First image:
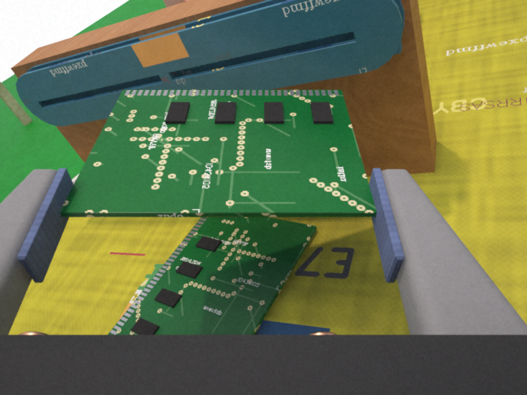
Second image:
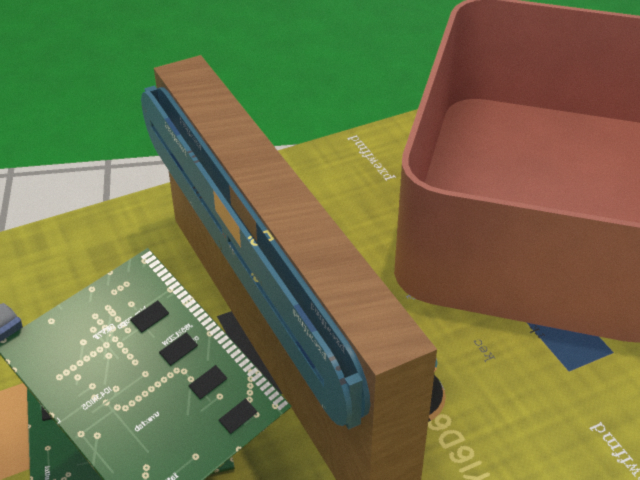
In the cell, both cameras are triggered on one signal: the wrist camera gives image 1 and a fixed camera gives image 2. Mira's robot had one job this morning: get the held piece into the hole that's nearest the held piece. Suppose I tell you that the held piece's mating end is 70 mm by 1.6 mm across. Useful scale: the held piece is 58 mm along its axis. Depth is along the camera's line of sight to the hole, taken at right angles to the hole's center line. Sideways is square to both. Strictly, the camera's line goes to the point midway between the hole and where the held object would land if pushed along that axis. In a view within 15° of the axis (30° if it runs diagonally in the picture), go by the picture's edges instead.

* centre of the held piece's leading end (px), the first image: [232, 91]
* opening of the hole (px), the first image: [252, 58]
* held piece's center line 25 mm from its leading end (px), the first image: [227, 134]
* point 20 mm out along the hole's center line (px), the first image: [232, 90]
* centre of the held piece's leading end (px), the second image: [217, 325]
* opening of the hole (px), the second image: [272, 305]
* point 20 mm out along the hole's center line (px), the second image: [214, 327]
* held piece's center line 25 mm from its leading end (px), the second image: [156, 370]
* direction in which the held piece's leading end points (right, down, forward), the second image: [0.70, -0.50, 0.52]
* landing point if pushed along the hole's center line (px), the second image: [270, 305]
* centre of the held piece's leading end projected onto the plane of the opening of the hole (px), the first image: [250, 62]
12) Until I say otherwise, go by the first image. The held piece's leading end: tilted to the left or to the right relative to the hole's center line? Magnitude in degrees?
12° left
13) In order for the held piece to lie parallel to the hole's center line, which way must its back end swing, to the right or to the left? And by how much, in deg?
12° left
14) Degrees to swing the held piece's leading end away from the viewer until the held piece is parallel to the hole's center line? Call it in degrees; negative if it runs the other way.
-14
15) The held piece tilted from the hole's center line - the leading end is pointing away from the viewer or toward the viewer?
away
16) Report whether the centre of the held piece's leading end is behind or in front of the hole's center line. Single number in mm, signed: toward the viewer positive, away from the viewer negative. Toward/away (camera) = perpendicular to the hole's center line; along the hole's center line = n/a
-1.8
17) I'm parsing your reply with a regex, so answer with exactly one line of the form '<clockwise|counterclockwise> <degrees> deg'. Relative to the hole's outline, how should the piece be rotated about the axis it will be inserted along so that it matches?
counterclockwise 21 deg
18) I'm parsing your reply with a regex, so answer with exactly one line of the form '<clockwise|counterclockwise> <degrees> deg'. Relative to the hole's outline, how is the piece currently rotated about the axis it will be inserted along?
clockwise 21 deg
